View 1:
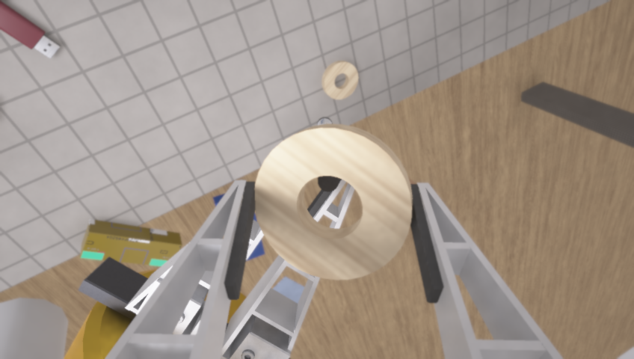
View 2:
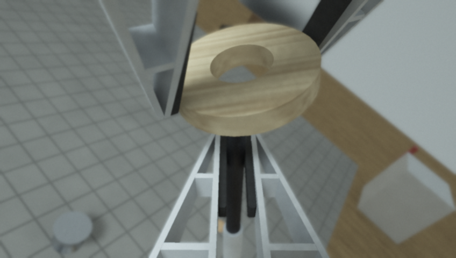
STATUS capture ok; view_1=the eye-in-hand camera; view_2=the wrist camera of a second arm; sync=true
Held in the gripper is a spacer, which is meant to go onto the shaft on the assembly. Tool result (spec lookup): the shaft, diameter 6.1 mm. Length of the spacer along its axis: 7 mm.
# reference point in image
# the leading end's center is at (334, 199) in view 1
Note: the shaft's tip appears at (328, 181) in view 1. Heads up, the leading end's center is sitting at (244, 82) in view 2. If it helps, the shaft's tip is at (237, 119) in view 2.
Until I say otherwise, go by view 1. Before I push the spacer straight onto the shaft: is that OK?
Not yet. Tilt the spacer's back end 14 degrees to the right, pivoting on its leading end. Then push it straight on.
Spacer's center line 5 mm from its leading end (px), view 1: (330, 205)
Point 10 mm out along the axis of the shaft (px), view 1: (329, 192)
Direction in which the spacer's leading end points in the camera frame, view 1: [0.25, -0.28, 0.93]
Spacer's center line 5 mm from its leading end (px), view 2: (242, 67)
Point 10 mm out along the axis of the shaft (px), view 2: (238, 90)
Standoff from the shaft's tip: 12.5 mm
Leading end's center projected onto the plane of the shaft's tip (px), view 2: (242, 119)
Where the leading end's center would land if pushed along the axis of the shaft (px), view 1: (333, 184)
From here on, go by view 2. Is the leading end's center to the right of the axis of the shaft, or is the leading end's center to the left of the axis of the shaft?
Right
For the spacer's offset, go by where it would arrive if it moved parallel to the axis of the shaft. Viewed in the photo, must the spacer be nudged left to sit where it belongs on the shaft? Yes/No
Yes
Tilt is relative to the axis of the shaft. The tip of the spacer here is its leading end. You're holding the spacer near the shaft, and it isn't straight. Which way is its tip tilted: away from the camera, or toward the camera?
away
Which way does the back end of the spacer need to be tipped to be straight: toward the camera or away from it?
The back end needs to be tipped away from the camera.
